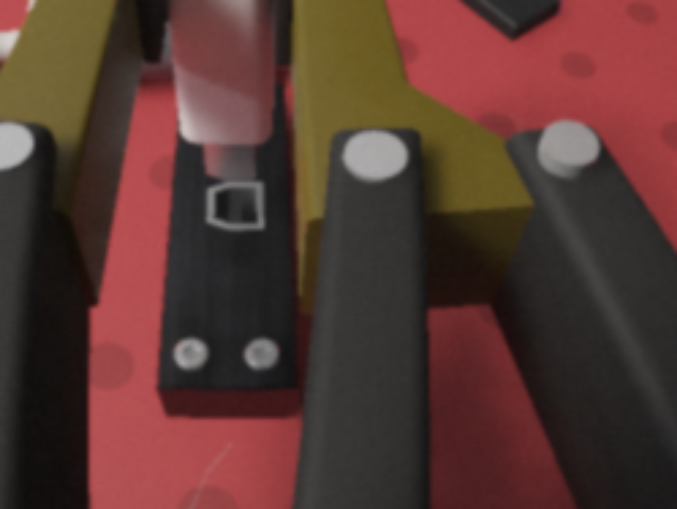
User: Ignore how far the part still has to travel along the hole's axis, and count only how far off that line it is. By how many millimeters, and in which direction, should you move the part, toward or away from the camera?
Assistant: 1.2 mm away from the camera
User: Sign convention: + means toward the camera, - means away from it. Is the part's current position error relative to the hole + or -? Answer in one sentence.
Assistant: The error is +.
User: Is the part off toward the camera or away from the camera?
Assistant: toward the camera
